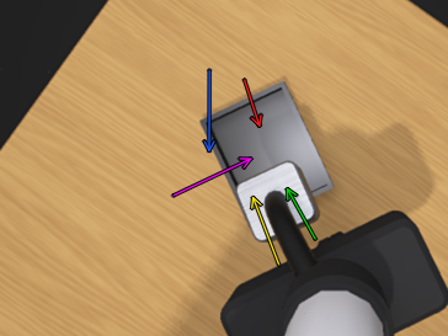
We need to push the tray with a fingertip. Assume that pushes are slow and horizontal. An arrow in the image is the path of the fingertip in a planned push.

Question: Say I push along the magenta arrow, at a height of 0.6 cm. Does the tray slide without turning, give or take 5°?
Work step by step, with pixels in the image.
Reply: The push goes from (173, 195) to (250, 158).
In the image, it goes mostly right.
The center of mass is at (268, 153).
The push's line passes through the center of mass.
Pushing right, through the center of mass, slides it with almost no turn.
Answer: Yes.
